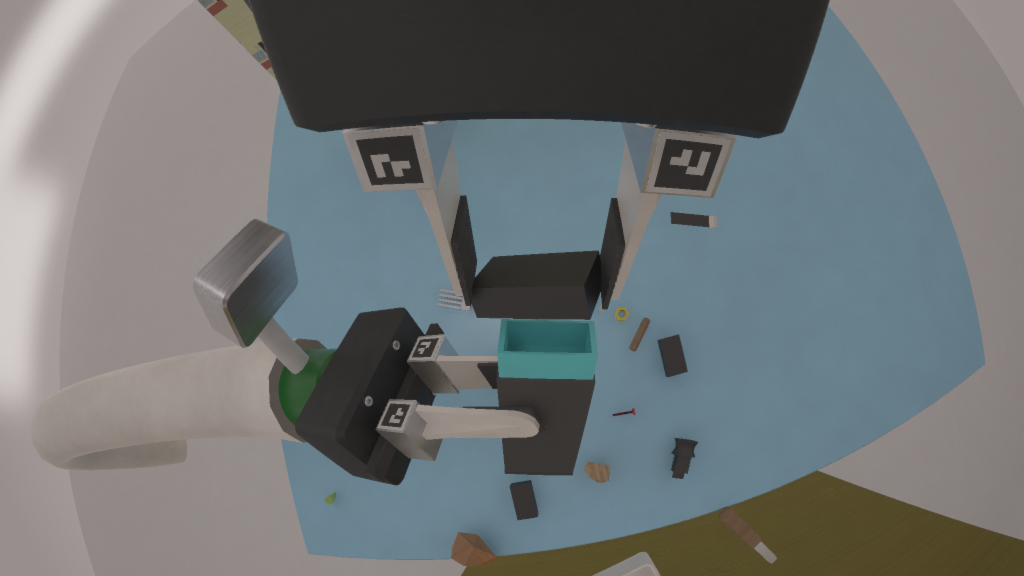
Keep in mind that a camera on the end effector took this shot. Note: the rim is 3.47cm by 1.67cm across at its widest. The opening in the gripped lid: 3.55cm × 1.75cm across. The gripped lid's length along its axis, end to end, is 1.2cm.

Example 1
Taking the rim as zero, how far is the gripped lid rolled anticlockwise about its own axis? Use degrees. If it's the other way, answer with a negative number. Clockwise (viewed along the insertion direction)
-17.7

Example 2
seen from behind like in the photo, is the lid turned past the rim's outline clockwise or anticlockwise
clockwise

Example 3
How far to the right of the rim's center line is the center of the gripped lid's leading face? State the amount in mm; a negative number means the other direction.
-2.9

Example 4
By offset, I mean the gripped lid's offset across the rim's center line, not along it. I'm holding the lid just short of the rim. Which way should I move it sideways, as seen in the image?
Right.

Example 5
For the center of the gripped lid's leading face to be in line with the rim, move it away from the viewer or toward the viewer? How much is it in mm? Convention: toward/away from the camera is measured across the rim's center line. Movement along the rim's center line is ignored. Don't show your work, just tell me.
1.8 mm toward

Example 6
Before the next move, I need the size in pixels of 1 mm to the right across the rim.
2.8

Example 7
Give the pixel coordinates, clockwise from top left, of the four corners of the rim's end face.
[501, 319], [594, 321], [598, 355], [497, 353]

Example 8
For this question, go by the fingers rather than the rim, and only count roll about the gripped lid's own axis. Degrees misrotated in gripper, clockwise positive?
+19.0°

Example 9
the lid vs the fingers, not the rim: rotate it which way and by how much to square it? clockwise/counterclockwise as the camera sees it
counterclockwise, 19.0°

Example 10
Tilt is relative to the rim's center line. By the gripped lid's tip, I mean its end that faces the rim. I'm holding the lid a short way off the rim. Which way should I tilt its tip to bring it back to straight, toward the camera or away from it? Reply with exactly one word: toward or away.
away

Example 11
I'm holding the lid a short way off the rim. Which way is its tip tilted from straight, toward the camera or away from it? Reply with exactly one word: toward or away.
toward

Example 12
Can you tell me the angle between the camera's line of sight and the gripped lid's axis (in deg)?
58.9

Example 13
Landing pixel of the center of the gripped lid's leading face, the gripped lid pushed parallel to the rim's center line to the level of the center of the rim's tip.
[539, 332]

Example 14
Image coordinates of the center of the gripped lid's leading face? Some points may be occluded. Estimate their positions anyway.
[541, 300]

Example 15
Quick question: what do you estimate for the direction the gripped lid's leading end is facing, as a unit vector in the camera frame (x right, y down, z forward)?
[0.26, 0.84, 0.47]

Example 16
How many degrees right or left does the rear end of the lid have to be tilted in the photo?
14.7° right.

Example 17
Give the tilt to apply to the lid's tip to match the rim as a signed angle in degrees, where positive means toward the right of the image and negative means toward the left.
-14.7°

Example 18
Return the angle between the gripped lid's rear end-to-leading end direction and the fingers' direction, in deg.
28.0

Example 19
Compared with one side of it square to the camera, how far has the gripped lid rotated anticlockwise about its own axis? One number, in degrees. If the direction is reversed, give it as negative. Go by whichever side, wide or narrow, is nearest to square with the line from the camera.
-27.2

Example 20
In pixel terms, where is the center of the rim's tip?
[547, 336]

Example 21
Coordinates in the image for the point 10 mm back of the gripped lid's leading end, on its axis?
[534, 274]
